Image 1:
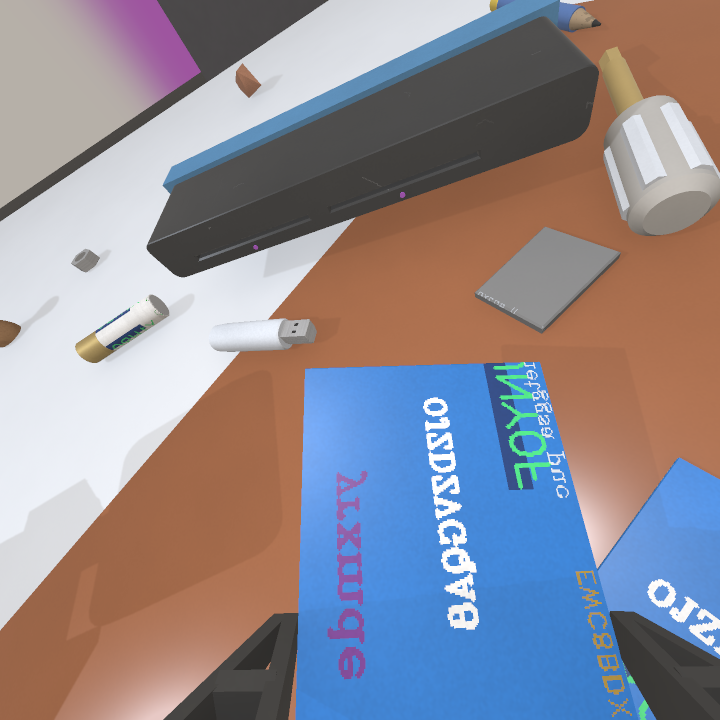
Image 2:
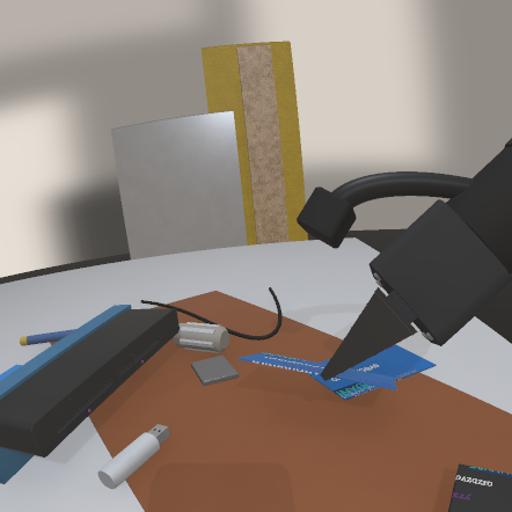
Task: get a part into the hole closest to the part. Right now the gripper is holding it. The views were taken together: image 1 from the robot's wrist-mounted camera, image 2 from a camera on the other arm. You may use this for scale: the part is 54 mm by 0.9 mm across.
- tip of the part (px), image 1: [423, 365]
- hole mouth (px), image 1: [399, 183]
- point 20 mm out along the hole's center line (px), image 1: [404, 218]
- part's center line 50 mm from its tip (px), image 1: [456, 634]
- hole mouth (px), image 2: [141, 355]
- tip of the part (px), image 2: [251, 355]
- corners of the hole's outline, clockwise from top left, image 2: [120, 372], [158, 339], [159, 341], [121, 374]
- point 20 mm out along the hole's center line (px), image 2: [167, 356]
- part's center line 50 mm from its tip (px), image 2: [333, 371]
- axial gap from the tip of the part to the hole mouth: 78.0 mm
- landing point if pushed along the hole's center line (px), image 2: [140, 351]
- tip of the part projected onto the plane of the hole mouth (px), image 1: [396, 175]
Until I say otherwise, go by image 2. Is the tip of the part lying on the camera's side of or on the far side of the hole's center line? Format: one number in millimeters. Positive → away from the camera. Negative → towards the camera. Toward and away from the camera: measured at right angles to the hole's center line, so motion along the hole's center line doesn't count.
-1.6
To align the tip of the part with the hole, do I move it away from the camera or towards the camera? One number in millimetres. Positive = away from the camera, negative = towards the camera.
1.6
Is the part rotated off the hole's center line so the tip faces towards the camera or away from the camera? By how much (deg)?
towards, 2°
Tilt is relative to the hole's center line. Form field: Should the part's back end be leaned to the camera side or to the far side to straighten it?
The back end should be leaned 2° to the camera side.
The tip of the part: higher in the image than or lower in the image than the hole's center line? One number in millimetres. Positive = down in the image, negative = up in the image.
-2.9
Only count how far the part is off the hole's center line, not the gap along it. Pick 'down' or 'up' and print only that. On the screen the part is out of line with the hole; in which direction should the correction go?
down
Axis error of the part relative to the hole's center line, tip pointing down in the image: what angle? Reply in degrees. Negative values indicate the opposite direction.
-8
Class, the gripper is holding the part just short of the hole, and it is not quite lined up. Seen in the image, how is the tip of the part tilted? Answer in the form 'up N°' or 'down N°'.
up 8°
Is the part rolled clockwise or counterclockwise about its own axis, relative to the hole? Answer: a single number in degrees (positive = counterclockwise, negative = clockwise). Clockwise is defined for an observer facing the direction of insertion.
-21
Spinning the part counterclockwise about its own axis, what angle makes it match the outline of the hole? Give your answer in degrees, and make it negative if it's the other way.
21
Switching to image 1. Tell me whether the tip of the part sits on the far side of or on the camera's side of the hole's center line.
camera's side
